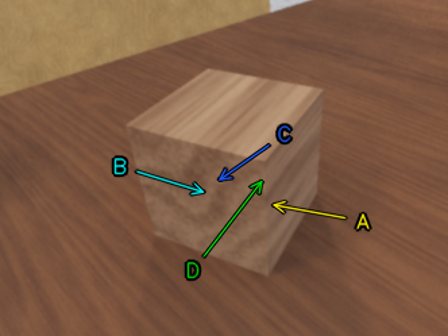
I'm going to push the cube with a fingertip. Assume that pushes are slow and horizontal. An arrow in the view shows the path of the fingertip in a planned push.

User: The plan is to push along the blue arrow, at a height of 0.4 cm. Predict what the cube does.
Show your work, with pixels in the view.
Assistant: The push goes from (269, 145) to (219, 179).
In the view, it goes mostly left.
The center of mass is at (236, 164). Projected to the push's height, it's at (239, 206).
The push's line passes above the center of mass.
Pushing left, above the center of mass, turns it counterclockwise.
Answer: It slides, and turns counterclockwise by about 35° (seen from above).
